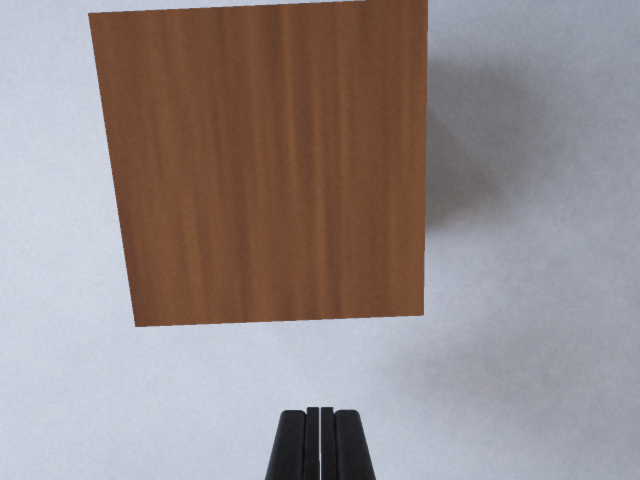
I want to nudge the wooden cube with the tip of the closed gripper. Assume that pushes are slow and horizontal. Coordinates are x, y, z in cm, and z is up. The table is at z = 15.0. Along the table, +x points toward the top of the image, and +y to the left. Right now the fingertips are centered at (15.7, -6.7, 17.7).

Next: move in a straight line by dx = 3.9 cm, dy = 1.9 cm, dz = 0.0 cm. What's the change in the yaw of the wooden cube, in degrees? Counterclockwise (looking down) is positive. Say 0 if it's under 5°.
-18

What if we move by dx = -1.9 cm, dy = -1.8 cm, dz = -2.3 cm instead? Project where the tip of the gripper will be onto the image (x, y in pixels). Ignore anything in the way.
(392, 446)
